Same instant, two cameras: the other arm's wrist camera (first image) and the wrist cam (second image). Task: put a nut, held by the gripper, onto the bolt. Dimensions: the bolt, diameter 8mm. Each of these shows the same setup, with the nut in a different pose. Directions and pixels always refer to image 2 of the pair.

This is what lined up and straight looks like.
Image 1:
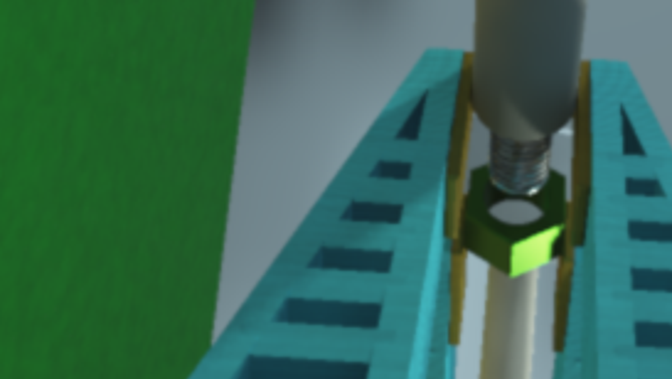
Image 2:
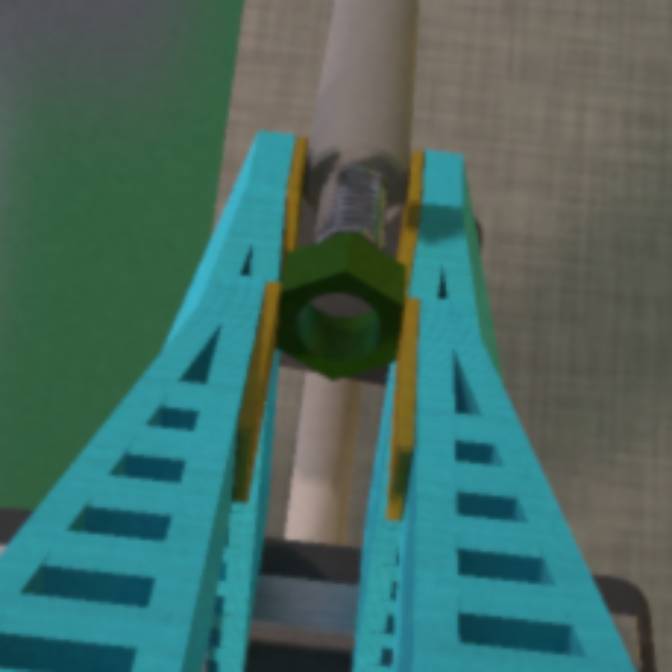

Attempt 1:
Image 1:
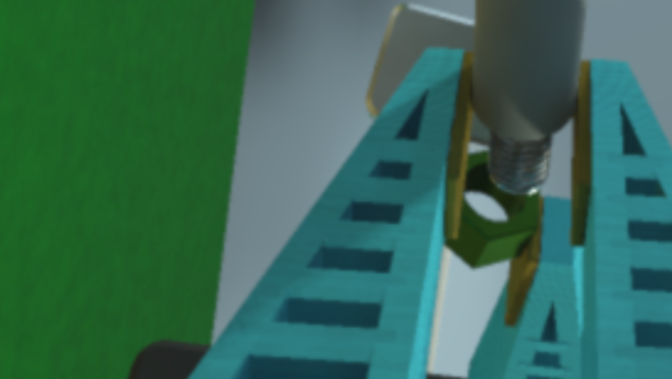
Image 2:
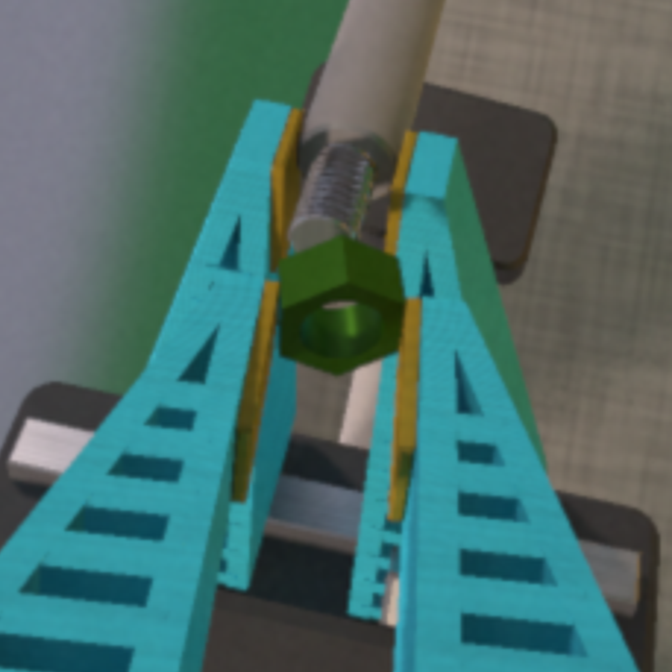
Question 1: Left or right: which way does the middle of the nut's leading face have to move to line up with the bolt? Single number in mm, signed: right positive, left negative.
-2.8

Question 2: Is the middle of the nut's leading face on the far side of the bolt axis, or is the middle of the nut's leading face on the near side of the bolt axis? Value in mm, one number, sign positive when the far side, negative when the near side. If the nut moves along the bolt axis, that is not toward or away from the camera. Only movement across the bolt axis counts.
-1.9
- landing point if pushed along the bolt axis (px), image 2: (349, 238)

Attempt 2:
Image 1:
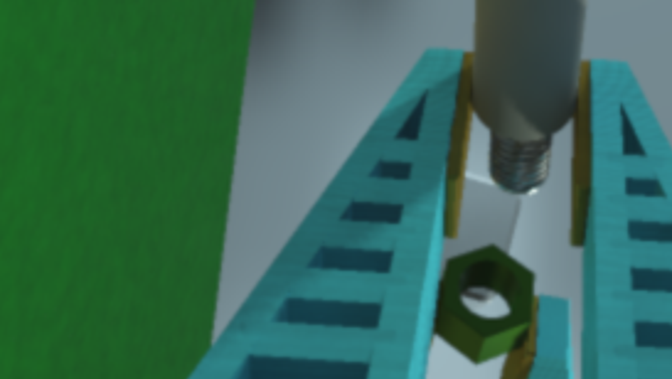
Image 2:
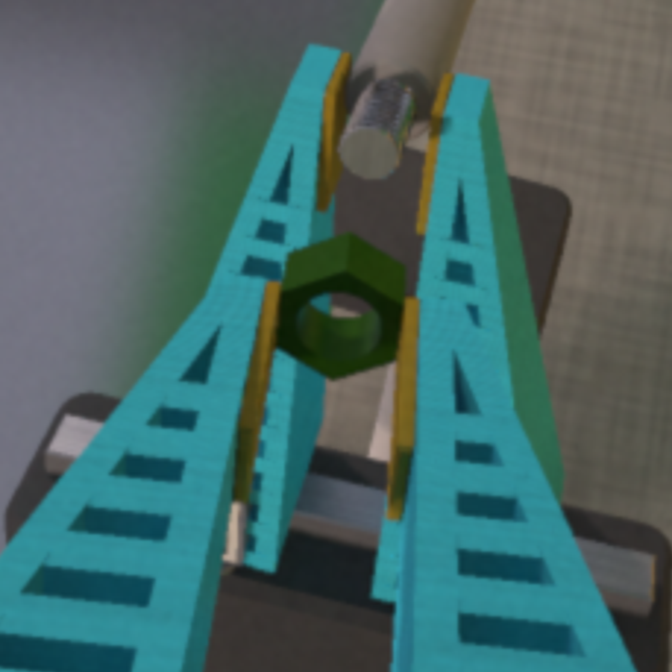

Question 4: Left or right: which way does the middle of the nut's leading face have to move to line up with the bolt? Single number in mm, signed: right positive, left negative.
-2.8
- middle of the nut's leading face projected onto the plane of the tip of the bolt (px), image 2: (391, 158)

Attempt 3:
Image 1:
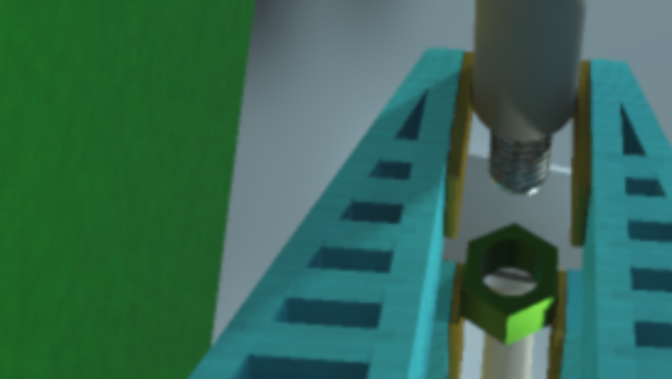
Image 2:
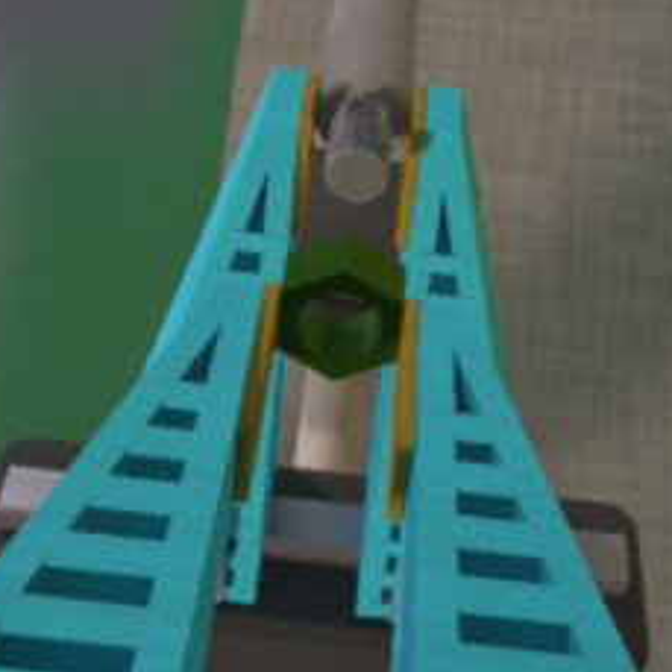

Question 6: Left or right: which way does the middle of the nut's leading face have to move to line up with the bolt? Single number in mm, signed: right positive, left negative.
0.0

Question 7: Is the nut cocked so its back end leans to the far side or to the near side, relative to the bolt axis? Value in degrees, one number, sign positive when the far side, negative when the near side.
0

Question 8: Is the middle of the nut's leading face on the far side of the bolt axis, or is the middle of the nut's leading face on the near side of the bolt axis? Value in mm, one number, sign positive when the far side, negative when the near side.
-0.3
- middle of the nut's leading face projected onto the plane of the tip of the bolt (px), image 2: (356, 175)

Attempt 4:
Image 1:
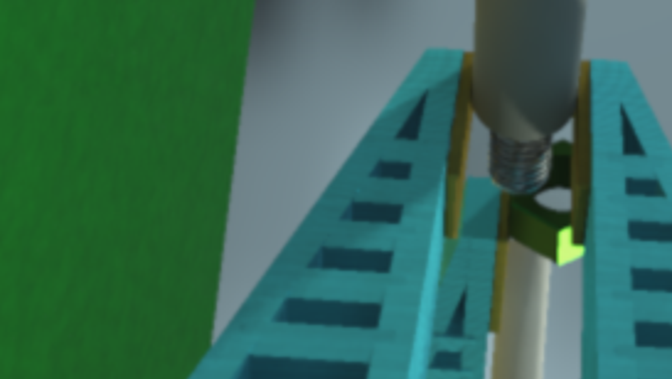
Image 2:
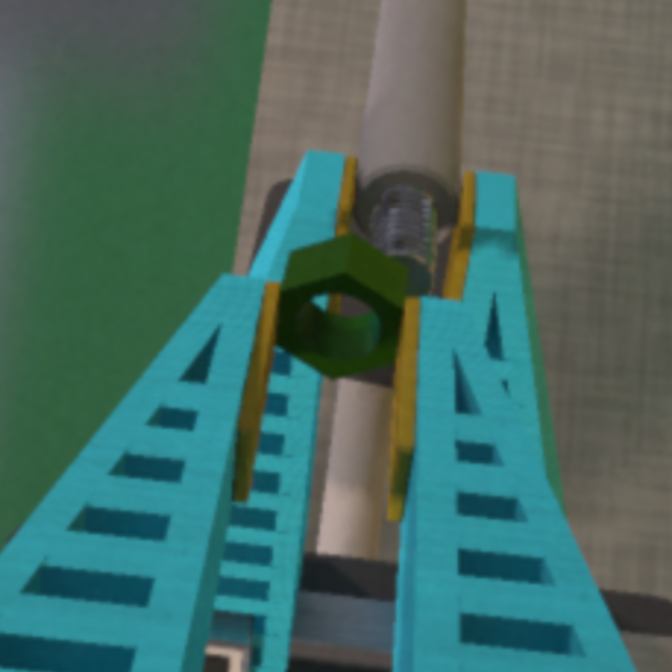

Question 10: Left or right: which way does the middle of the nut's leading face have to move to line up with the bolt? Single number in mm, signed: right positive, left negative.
5.7

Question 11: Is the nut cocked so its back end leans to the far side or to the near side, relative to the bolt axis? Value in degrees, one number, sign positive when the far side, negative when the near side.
1

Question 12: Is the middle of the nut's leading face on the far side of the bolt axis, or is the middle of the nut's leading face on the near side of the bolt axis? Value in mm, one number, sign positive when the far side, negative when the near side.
-0.4
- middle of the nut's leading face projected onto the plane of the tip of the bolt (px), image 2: (348, 272)
